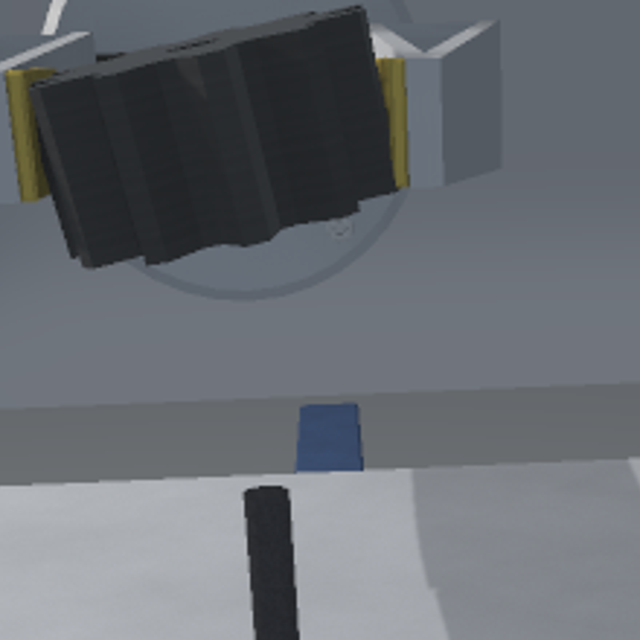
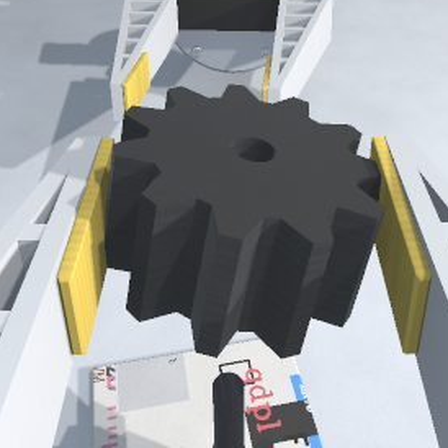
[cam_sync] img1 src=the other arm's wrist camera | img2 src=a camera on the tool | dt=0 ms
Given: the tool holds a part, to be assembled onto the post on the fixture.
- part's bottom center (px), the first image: (237, 218)
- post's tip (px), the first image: (266, 491)
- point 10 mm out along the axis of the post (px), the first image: (260, 414)
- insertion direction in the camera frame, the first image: [0.03, 0.92, 0.39]
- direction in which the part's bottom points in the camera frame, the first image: [0.20, 0.87, 0.45]
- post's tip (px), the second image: (228, 386)
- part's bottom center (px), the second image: (231, 252)
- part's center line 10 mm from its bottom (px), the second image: (242, 202)
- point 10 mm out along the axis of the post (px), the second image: (227, 350)
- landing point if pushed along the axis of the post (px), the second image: (234, 388)
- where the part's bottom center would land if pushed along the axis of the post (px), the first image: (258, 491)
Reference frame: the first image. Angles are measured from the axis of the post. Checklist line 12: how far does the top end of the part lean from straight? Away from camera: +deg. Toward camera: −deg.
-3°
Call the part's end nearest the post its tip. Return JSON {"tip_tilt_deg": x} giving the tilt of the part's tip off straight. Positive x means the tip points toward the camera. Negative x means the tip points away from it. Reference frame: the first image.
{"tip_tilt_deg": -3}
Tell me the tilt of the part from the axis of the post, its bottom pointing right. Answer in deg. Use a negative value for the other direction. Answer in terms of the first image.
10
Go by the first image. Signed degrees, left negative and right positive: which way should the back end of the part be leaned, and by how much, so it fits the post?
+10°
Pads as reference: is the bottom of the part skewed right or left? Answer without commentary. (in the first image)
right
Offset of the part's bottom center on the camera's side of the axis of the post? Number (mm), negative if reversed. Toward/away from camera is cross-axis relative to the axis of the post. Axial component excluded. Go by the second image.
0.5
